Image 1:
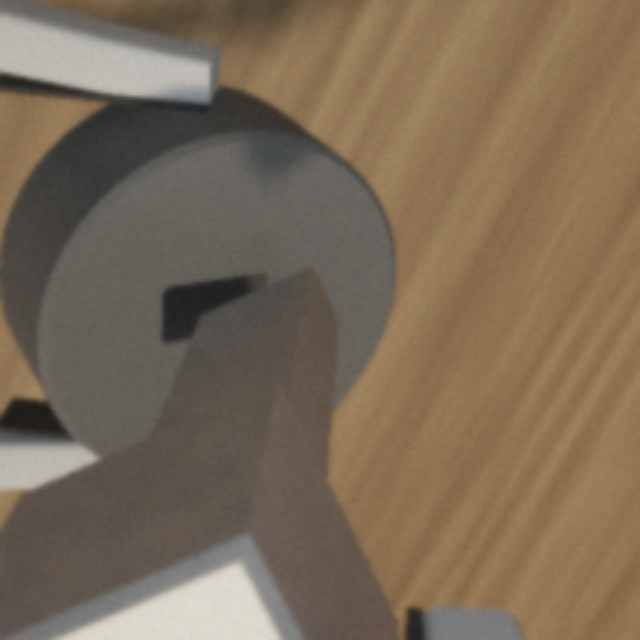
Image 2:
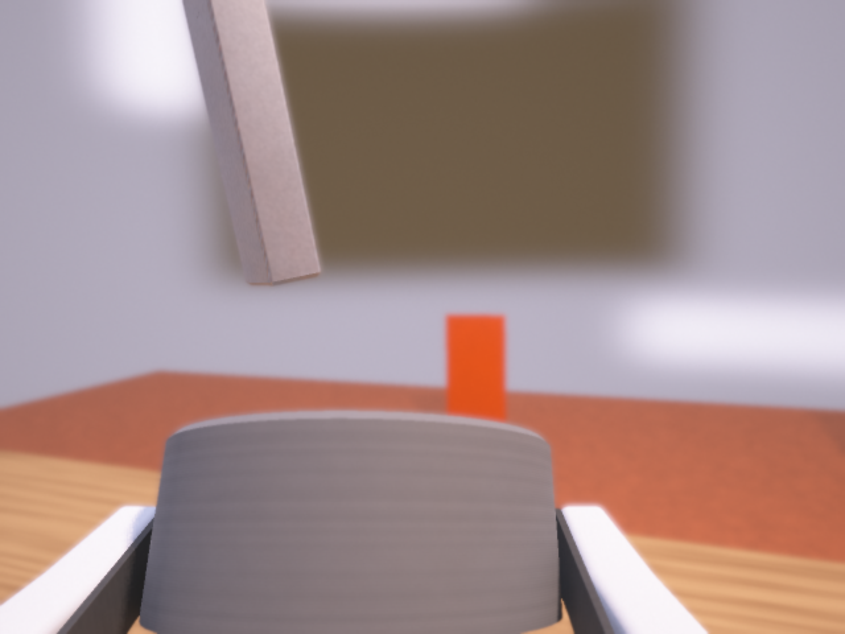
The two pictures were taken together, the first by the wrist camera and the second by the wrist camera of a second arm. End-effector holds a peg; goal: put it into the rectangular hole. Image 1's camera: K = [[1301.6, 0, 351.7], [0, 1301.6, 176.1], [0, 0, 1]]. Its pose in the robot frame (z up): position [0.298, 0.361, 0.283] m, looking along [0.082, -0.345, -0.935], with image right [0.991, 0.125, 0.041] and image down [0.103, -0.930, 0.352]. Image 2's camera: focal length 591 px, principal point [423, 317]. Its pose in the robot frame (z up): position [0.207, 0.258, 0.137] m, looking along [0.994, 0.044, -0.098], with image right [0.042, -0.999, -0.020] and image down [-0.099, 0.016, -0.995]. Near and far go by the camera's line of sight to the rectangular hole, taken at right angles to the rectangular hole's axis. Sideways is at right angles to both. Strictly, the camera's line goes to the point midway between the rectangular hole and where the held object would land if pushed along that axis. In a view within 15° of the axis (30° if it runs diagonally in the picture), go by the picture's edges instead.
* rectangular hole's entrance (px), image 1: [217, 307]
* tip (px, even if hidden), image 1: [269, 318]
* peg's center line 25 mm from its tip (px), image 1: [252, 388]
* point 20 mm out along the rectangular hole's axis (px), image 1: [273, 372]
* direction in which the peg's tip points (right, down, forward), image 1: [0.01, -0.20, 0.98]
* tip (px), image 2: [282, 281]
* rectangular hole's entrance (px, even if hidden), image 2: [350, 442]
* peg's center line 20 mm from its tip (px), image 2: [255, 157]
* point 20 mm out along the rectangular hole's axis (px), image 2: [356, 321]
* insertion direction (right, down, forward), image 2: [0.00, 0.94, -0.34]
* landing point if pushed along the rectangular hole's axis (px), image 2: [268, 438]
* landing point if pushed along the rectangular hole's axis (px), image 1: [195, 238]
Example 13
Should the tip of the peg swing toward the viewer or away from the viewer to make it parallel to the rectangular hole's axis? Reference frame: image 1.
toward
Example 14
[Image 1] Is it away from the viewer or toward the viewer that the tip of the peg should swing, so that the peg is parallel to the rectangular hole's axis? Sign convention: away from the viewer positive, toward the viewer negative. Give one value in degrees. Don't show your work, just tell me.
-27
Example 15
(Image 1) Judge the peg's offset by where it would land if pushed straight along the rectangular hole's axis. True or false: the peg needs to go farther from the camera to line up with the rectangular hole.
True
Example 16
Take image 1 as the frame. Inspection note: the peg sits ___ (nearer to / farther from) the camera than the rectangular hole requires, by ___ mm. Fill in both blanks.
Nearer to, 12 mm
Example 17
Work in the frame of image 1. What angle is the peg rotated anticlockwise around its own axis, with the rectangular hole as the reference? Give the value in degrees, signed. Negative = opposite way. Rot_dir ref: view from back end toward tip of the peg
+27
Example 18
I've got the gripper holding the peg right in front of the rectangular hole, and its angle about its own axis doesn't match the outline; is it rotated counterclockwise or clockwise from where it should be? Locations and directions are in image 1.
It's rotated 27° counterclockwise from where it should be.
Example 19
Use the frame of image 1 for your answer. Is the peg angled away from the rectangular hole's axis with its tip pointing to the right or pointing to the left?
right
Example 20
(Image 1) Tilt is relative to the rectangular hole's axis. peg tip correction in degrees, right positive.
-16
